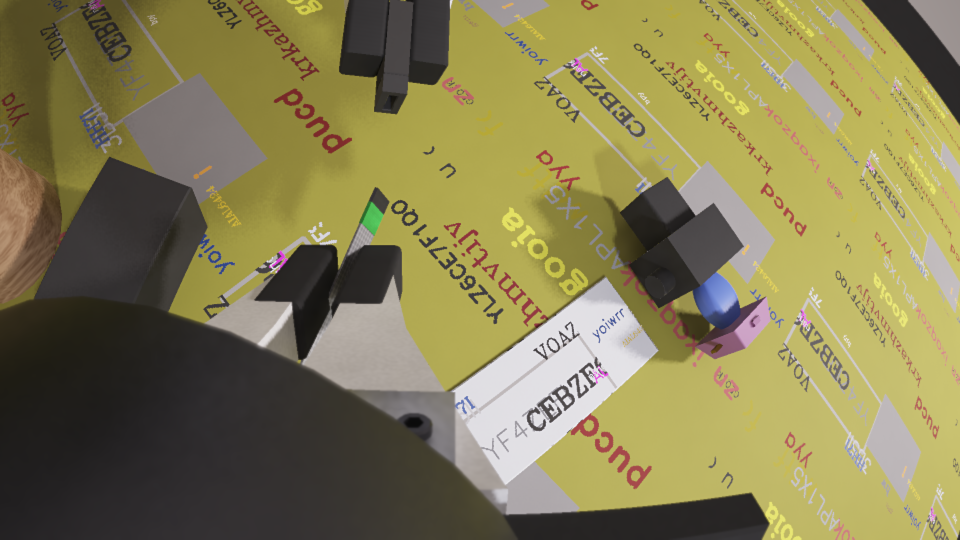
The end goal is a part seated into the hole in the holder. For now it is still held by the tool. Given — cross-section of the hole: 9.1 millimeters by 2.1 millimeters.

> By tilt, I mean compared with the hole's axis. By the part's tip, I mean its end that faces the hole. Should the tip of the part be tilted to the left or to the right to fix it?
The tip should be tilted to the left.

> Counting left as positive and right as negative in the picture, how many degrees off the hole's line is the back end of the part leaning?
21°

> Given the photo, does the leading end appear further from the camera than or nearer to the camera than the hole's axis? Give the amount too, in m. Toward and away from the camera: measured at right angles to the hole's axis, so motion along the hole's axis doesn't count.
further, 0.0055 m

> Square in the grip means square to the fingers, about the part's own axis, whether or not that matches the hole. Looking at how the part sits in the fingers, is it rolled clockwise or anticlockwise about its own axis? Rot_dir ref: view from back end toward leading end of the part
anticlockwise

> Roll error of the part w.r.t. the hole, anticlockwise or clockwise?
anticlockwise

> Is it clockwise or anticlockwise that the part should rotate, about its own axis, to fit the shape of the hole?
clockwise

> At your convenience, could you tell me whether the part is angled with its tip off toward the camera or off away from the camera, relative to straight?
Away

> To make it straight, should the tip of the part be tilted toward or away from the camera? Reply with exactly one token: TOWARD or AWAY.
TOWARD
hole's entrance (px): [390, 103]
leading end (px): [382, 194]
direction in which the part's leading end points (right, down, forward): [0.35, -0.91, 0.24]
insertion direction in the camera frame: [0.01, -0.99, 0.13]
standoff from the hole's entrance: 0.0230 m
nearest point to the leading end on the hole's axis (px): [385, 188]
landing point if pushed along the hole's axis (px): [387, 111]
